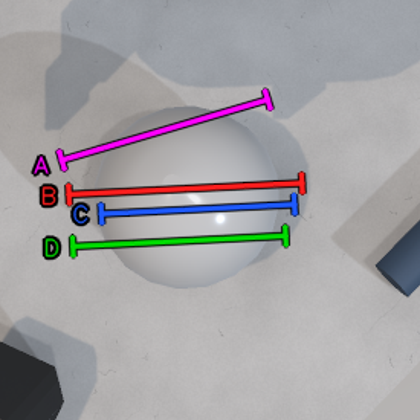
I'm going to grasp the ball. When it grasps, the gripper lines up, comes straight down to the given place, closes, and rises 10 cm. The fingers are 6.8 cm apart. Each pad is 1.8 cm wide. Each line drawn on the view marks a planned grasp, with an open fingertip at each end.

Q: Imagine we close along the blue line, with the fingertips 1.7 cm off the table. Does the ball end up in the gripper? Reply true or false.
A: true
